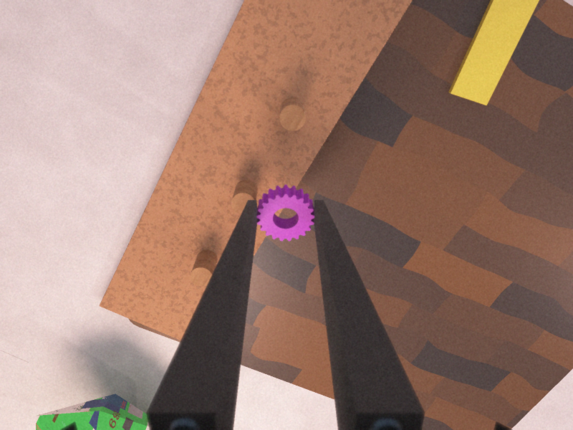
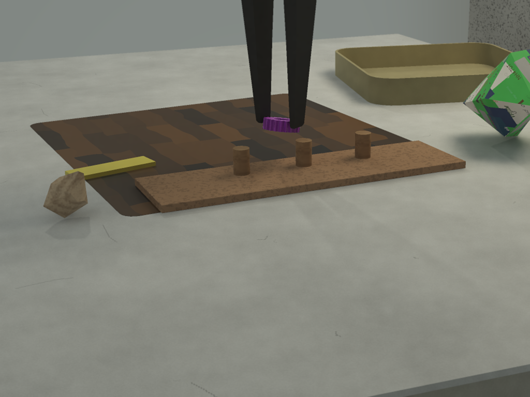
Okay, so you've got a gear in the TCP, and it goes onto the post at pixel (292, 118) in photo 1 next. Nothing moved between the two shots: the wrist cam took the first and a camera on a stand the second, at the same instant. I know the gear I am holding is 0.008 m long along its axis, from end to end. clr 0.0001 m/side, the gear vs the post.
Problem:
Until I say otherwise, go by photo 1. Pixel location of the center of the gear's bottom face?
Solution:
[285, 208]
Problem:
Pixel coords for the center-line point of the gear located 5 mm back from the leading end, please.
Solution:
[285, 214]
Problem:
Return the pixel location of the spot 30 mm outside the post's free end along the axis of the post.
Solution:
[293, 135]
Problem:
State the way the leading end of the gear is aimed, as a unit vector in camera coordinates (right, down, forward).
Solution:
[-0.01, -0.57, 0.82]
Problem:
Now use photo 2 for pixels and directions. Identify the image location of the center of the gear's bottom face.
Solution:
[281, 130]
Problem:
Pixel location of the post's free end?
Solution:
[241, 148]
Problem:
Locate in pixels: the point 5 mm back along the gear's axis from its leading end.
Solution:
[281, 123]
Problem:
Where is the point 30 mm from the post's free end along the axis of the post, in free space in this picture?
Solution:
[240, 104]
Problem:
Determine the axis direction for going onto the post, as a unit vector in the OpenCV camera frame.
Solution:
[0.02, 0.95, 0.31]
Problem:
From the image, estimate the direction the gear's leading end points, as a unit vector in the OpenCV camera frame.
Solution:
[-0.09, 0.98, 0.17]
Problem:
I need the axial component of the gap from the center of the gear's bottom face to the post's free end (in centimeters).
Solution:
0.41 cm
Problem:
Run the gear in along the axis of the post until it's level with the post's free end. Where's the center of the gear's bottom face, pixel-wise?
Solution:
[281, 135]
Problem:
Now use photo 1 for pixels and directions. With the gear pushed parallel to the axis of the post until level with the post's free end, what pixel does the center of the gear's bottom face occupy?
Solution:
[285, 205]
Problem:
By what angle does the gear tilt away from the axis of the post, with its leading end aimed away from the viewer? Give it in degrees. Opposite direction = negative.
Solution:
-11
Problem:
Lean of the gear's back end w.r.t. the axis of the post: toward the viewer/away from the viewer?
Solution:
Away
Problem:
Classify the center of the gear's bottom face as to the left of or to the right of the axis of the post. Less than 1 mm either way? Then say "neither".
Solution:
Left
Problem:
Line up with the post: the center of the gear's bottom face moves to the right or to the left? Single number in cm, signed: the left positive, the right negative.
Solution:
-0.41
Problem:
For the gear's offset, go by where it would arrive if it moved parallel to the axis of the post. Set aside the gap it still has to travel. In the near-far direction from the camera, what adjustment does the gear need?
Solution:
Move it nearer the camera.
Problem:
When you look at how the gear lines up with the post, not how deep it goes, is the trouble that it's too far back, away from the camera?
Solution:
Yes
